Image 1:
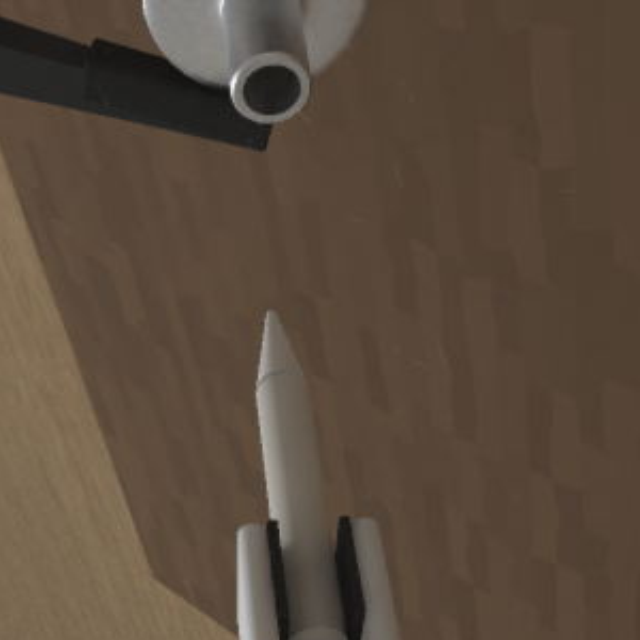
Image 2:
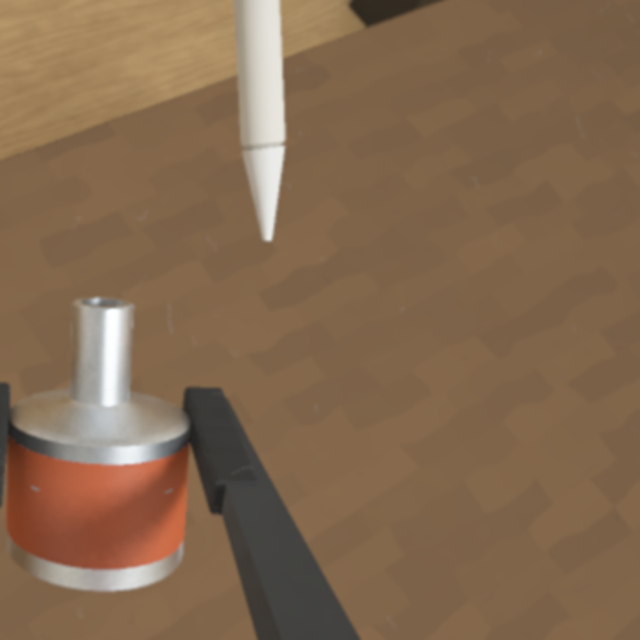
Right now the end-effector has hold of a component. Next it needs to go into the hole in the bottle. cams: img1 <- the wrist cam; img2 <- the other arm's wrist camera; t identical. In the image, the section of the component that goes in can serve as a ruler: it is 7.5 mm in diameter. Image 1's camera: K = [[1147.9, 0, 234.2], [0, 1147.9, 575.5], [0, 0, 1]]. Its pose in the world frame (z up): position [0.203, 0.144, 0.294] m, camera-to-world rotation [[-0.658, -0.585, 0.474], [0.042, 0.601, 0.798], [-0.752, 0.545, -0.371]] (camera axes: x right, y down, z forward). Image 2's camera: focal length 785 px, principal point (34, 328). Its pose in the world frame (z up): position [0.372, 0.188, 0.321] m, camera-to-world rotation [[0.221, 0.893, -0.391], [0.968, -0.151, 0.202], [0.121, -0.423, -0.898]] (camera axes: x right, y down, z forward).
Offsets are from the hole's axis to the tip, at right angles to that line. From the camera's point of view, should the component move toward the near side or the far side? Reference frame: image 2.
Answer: Toward the near side.

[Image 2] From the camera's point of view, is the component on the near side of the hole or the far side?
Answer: The far side.

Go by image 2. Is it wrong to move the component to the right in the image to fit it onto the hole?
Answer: Yes

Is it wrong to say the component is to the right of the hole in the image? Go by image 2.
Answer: No

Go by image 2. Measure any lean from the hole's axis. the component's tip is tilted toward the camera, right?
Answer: no

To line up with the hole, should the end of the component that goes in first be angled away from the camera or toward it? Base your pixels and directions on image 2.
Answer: toward
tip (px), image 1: (271, 314)
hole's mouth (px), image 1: (271, 90)
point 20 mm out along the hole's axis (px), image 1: (285, 191)
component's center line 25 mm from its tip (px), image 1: (286, 426)
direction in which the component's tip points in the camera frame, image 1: [-0.07, -0.79, 0.61]
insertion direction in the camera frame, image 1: [-0.07, -0.86, 0.50]
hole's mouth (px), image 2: (102, 302)
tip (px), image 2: (267, 239)
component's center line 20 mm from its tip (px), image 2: (262, 131)
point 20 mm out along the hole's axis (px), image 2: (106, 192)
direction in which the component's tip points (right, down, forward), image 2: [0.11, 0.97, 0.23]
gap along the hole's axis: 11.5 mm
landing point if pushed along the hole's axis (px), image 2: (262, 300)
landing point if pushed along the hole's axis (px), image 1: (265, 260)
